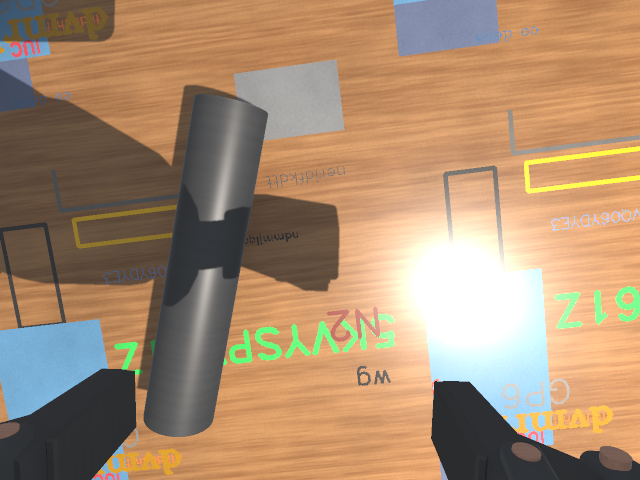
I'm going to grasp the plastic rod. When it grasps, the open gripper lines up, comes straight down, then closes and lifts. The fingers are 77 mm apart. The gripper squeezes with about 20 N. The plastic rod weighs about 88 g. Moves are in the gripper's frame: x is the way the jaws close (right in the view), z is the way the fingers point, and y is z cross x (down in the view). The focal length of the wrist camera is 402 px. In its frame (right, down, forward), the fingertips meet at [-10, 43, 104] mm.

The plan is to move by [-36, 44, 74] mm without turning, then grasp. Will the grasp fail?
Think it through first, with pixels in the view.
Open fingertips: [139, 407] and [306, 414]
Their height above the table: 11 mm
Way in: clear.
The fingers overlap it by 19 mm from their tips.
Width at the pads: 30 mm
Once gripped, the pads press on it head-on.
Weight: about 88 g
Center of mass: [204, 267], 67 mm horizontally from the middle of where it's gripped
The pads can hold that.
Answer: No
